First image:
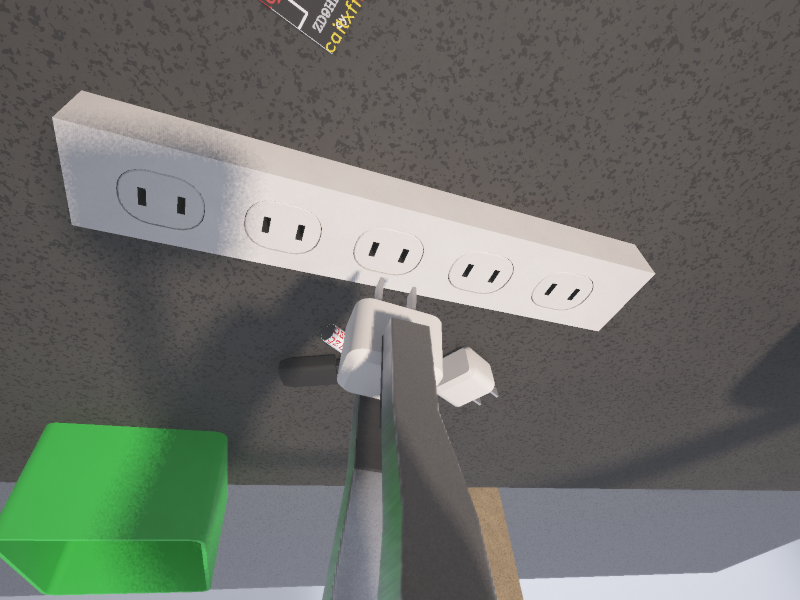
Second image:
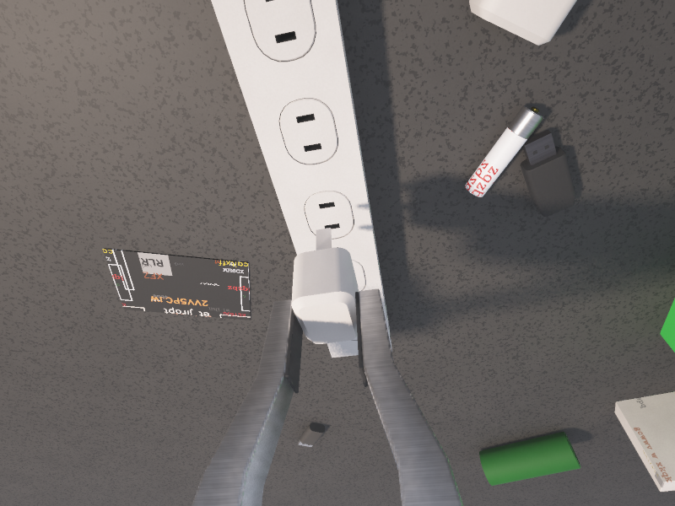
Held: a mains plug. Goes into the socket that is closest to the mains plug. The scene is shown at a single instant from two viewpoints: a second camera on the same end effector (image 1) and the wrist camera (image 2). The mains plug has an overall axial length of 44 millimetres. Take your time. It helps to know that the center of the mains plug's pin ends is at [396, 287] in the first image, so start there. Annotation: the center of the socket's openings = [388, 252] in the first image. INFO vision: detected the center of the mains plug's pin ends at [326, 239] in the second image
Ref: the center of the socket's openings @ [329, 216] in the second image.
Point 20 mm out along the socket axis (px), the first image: [391, 286]
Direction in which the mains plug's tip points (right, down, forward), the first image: [0.05, -0.70, 0.71]
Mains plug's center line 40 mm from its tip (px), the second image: [328, 315]
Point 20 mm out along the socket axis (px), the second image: [328, 241]
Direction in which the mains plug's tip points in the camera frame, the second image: [-0.04, -0.72, 0.69]
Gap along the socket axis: 20.3 mm
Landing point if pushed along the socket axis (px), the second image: [328, 213]
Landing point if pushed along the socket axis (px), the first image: [392, 252]

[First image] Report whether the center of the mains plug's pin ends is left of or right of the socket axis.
Right

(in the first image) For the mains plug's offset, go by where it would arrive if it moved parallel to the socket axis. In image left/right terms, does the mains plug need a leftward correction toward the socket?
Yes

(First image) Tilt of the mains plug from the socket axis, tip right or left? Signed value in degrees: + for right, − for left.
7

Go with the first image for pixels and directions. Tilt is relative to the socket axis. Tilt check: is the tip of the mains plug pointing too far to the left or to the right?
right

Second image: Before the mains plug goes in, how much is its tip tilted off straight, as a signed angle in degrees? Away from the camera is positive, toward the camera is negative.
-6°
